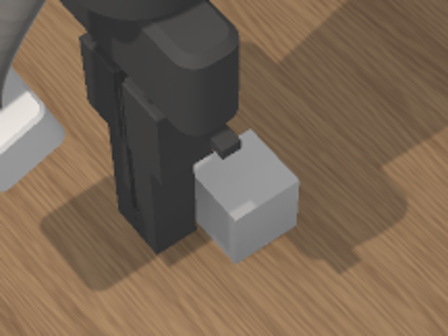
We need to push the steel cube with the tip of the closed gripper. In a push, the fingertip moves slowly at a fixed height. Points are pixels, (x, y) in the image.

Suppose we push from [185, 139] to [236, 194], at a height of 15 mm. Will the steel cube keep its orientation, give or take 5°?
Yes.
